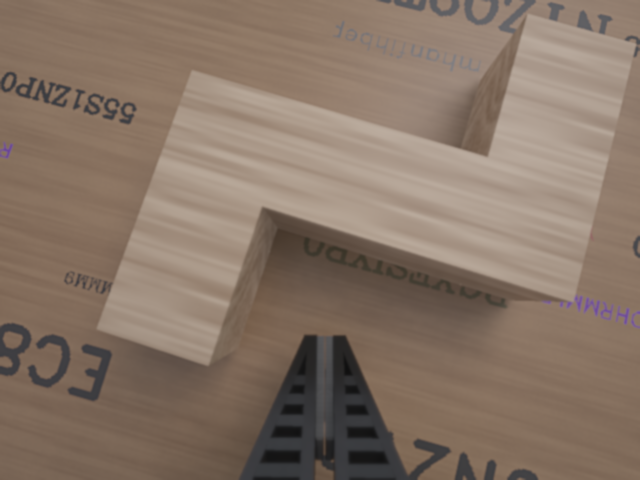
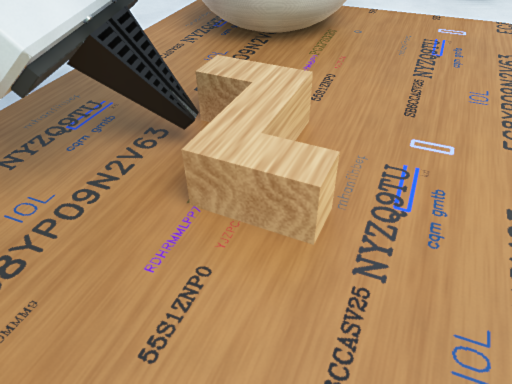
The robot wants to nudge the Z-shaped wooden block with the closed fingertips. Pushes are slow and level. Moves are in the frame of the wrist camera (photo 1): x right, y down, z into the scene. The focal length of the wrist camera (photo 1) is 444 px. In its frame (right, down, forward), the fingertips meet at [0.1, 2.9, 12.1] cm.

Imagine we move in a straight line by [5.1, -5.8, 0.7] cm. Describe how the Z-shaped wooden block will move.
It slides, and turns counterclockwise by about 30° (seen from above).
